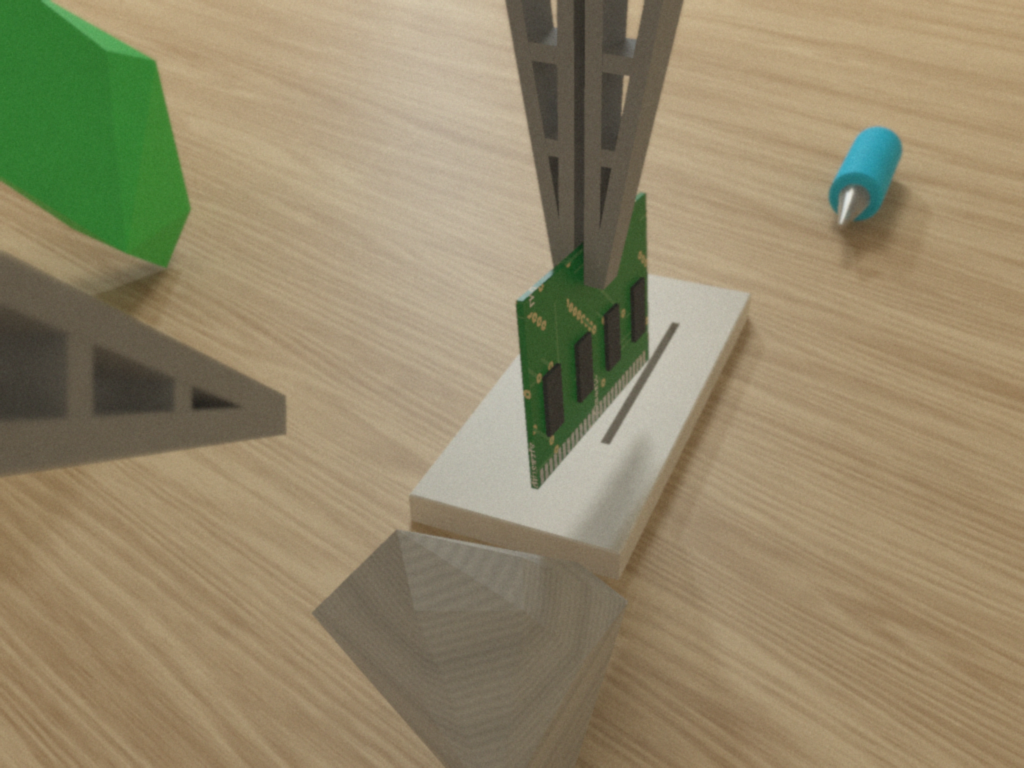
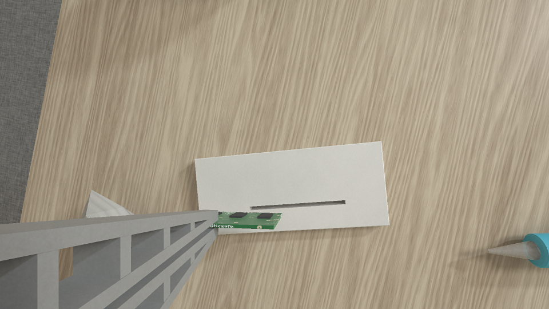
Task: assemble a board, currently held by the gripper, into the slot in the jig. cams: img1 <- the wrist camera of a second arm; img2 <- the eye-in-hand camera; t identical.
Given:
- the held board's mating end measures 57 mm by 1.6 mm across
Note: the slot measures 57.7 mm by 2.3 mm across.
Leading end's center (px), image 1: [595, 418]
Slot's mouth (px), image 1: [643, 378]
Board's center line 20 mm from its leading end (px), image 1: [591, 339]
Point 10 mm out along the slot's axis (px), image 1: [645, 344]
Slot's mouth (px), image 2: [296, 205]
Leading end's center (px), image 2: [232, 213]
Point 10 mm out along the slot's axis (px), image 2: [295, 208]
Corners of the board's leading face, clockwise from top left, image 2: [186, 210], [280, 212], [280, 215], [186, 213]
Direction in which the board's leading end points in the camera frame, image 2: [0.11, 0.09, 0.99]
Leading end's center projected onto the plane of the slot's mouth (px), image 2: [238, 209]
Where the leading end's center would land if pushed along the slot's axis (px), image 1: [593, 461]
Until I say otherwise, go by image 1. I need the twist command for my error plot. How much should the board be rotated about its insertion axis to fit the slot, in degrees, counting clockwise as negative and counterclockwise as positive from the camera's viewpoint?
5°
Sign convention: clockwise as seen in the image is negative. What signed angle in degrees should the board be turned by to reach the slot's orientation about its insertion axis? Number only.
5
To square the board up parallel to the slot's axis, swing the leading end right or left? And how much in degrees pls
4 degrees left
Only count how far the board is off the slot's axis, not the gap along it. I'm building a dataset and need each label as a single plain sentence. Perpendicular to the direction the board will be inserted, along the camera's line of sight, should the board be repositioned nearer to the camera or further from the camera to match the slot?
It should be repositioned further from the camera.
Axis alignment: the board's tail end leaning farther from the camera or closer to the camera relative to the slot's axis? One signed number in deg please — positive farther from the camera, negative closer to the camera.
4
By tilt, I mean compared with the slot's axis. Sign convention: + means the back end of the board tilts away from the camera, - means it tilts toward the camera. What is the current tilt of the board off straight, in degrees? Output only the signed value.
+4
